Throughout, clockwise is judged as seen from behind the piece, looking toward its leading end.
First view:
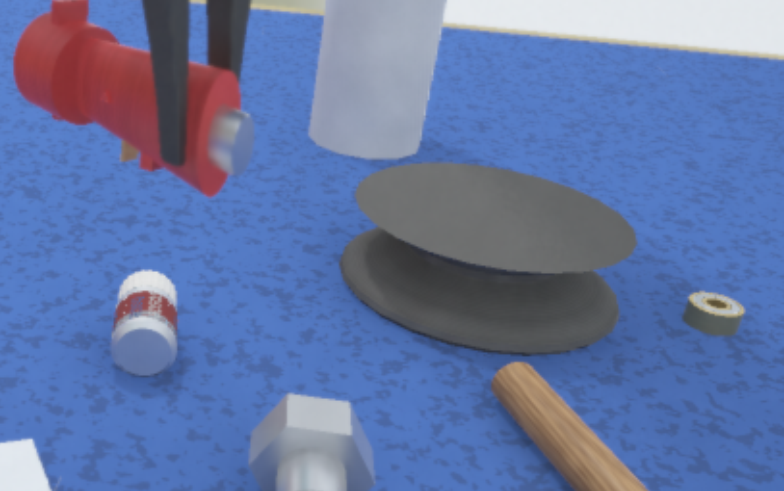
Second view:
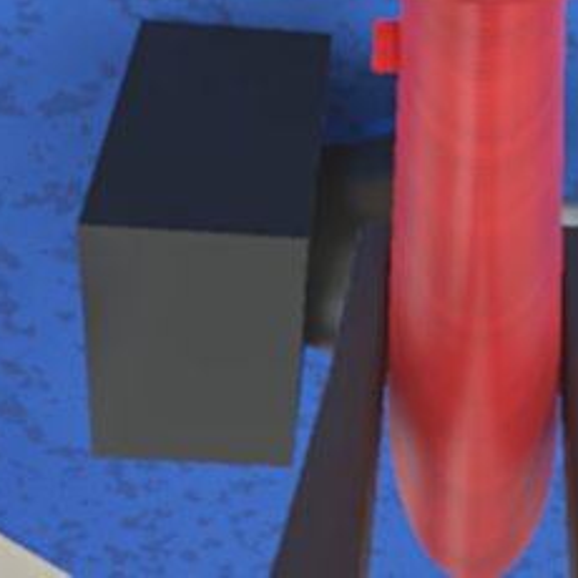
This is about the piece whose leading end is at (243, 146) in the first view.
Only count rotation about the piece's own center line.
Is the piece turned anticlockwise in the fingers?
Yes
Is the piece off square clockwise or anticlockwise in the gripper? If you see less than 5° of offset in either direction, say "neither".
neither
